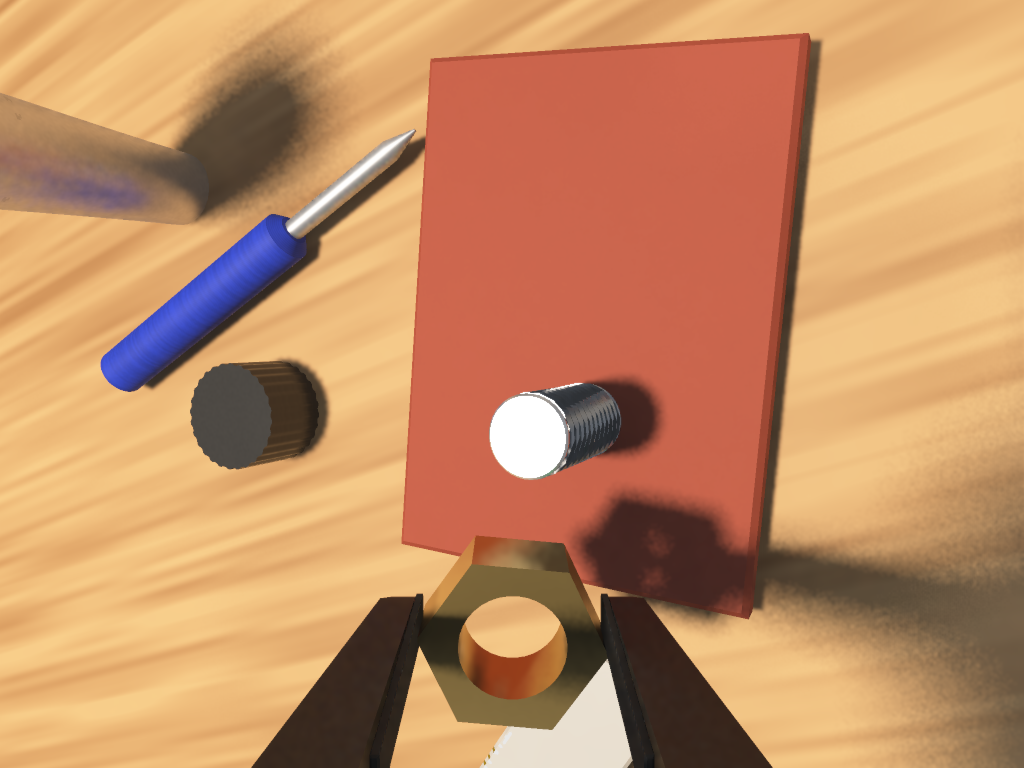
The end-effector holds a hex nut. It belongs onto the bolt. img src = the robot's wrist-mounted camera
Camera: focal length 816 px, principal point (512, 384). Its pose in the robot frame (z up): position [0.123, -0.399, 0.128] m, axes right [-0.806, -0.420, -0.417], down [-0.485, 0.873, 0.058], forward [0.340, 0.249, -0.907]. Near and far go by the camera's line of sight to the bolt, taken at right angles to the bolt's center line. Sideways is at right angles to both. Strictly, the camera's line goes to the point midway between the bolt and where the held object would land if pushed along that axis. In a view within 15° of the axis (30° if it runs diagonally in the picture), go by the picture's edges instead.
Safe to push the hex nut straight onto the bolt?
Not yet. Tilt the hex nut's back end 16 deg toward the top of the picture and 19 deg further from the camera, pivoting on its leading end. Shift the hex nut 18.9 mm toward the top of the picture and 10.4 mm nearer to the camera. Then guide it straight on.

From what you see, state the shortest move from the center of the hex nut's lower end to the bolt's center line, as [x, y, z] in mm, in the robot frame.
[10.4, -18.9, 0.0]

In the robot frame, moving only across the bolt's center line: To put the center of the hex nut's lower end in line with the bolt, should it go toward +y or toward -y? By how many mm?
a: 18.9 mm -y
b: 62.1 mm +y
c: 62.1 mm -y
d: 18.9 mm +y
a

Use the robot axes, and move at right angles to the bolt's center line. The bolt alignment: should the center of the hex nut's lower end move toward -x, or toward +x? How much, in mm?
+x, 10.4 mm
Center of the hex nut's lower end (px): (512, 611)
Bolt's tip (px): (527, 436)
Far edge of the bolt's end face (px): (493, 456)
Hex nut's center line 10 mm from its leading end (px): (512, 647)
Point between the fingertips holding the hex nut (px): (512, 610)
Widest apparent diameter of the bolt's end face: 87 px
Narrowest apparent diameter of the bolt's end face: 79 px
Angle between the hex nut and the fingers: 0 deg
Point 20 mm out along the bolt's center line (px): (453, 458)
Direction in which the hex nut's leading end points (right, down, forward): [0.00, -0.14, 0.99]
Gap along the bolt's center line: 5.6 mm
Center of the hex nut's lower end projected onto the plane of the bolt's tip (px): (530, 597)
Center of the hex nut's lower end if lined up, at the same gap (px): (509, 442)
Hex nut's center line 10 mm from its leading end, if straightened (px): (476, 637)
